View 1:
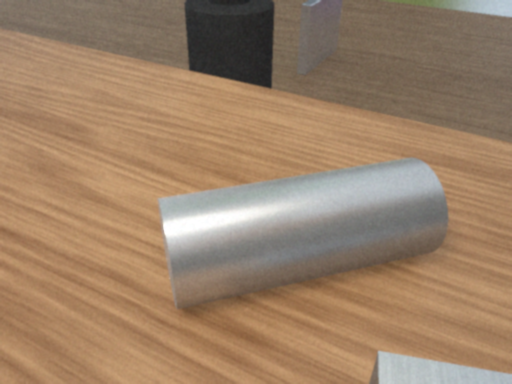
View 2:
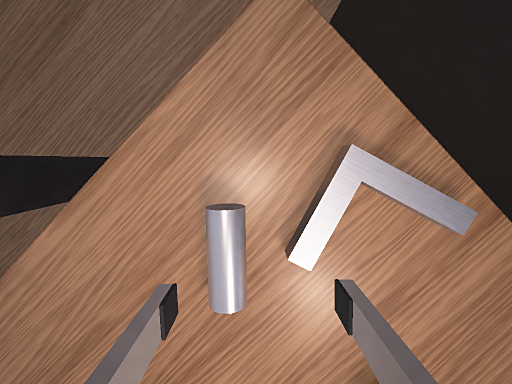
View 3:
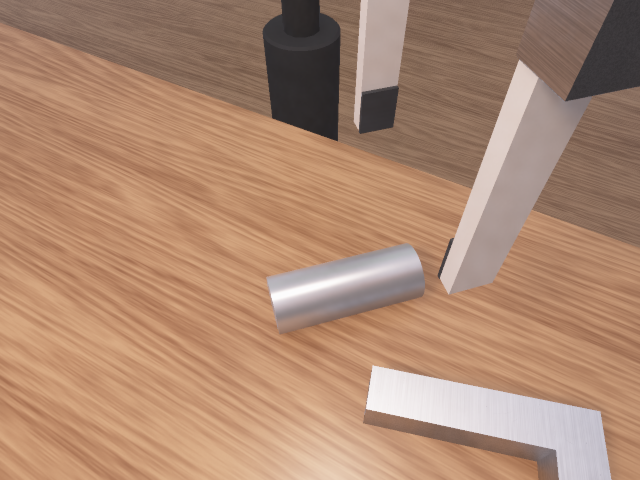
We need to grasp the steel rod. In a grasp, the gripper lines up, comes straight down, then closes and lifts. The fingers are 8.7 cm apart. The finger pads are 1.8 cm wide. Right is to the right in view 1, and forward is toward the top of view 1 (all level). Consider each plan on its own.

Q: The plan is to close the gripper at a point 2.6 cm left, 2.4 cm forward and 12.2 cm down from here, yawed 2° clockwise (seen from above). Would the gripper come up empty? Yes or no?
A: No

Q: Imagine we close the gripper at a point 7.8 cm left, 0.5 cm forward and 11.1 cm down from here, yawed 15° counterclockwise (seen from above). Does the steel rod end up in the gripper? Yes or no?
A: No

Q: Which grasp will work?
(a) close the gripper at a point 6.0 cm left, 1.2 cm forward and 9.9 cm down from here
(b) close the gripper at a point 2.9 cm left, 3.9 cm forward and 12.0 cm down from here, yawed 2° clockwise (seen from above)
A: (b)

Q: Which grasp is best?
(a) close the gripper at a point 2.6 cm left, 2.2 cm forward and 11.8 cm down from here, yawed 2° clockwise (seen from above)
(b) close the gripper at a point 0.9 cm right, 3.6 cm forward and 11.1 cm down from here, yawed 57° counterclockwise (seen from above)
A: (a)

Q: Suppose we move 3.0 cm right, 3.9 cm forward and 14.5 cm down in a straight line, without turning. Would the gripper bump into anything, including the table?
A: Yes

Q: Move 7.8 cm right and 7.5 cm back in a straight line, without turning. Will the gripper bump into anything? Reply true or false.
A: false
